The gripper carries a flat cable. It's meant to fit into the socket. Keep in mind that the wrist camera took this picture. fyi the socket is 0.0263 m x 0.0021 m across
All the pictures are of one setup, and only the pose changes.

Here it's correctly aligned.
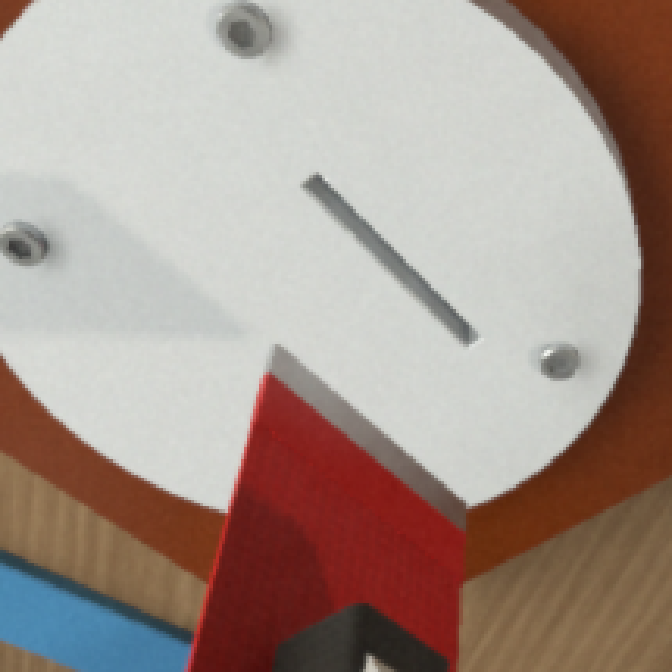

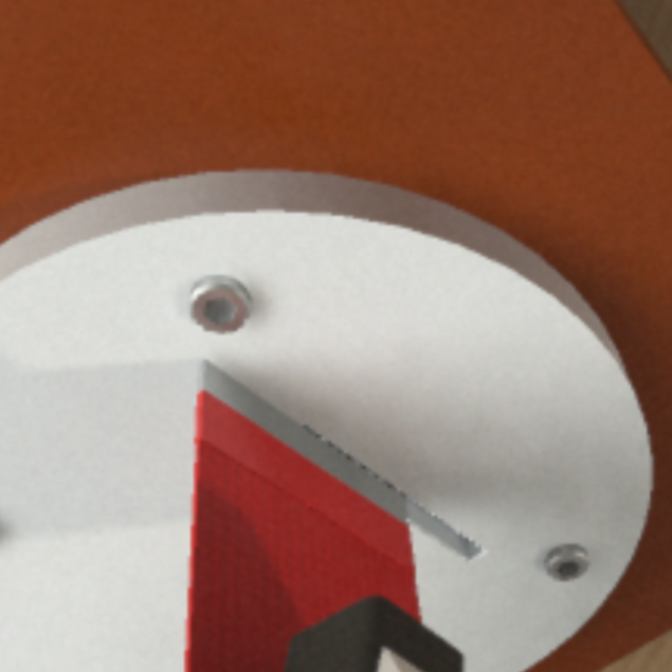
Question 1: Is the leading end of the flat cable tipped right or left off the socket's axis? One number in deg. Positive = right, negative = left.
0
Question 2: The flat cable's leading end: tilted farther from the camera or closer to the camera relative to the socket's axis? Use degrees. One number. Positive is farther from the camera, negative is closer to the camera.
0
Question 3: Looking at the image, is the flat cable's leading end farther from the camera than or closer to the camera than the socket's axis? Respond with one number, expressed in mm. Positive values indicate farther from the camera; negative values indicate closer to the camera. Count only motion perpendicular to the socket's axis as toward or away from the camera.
-9.8
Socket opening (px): [394, 500]
